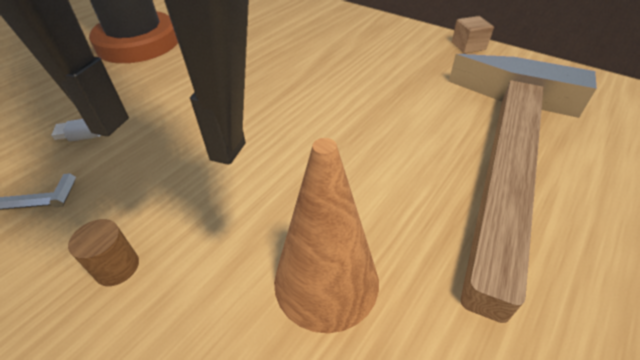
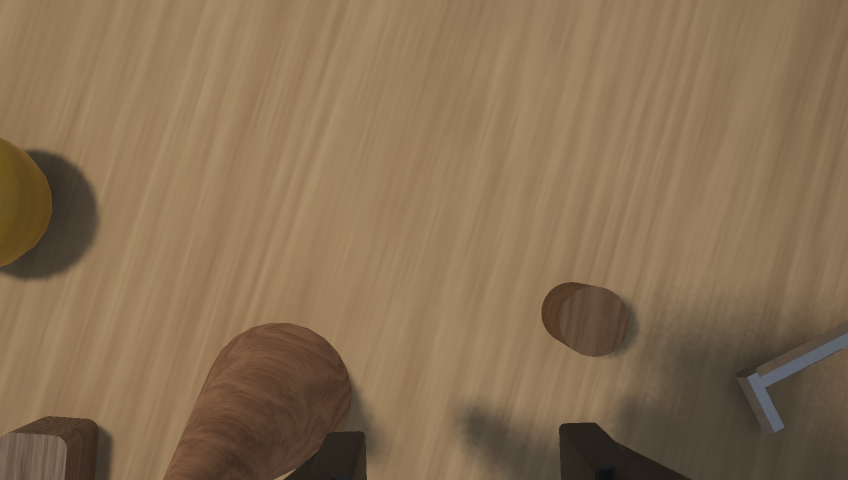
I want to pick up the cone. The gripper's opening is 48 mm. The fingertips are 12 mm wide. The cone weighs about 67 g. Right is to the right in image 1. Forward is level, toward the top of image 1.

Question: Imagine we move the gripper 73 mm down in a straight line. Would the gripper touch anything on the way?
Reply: No.
